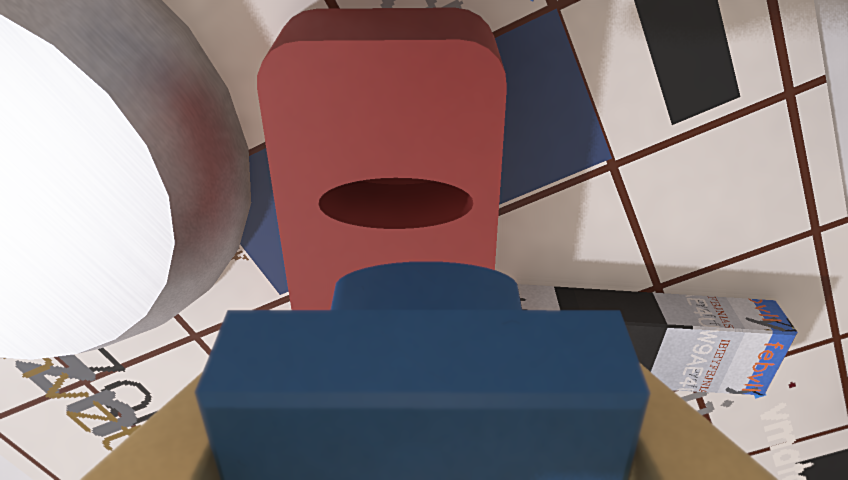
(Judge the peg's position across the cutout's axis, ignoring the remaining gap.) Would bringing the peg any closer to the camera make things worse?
Yes

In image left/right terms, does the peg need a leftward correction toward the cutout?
Yes

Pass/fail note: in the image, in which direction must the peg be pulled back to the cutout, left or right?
Left

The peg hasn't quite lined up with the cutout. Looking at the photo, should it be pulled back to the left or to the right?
It should be pulled back to the left.
